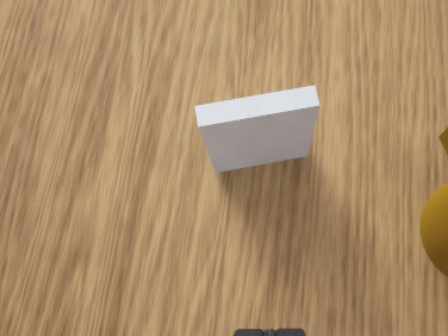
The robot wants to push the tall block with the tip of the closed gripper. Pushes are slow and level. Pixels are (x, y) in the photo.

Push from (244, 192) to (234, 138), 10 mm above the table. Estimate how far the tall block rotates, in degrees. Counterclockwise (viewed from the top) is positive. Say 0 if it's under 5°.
-39
